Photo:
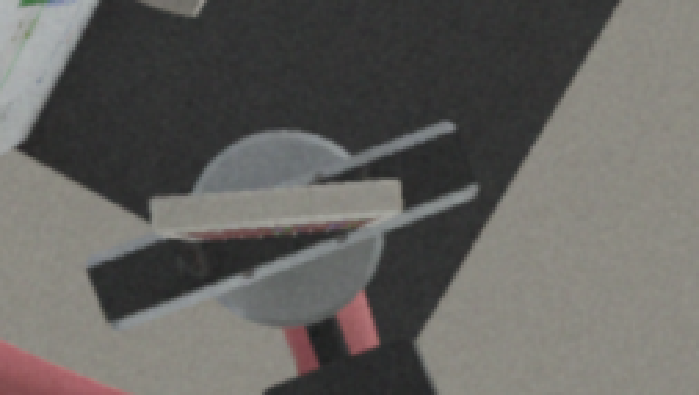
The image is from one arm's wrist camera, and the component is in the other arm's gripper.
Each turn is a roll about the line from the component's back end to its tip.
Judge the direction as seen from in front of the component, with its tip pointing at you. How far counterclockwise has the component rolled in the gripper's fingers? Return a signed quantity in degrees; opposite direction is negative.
-16.1
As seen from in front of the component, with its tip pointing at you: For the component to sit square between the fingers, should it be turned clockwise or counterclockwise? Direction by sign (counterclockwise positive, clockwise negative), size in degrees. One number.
+16.1
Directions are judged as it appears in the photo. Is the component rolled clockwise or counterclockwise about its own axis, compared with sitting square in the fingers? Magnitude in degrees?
16.1° clockwise
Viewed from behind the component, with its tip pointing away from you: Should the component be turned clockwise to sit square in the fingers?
yes
